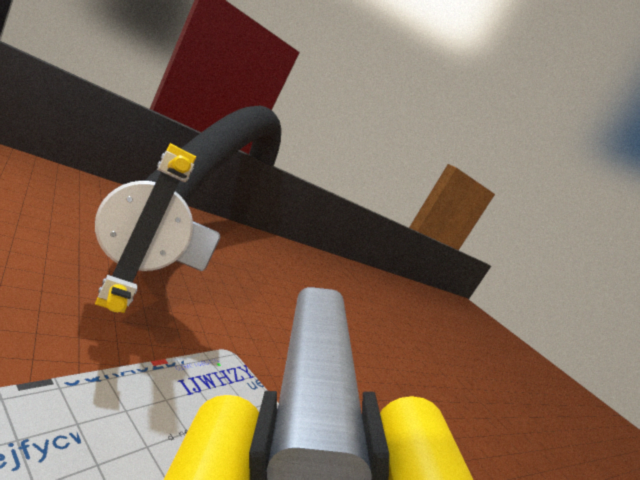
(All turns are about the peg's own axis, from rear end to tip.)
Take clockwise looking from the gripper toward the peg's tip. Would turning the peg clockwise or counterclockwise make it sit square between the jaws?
Counterclockwise
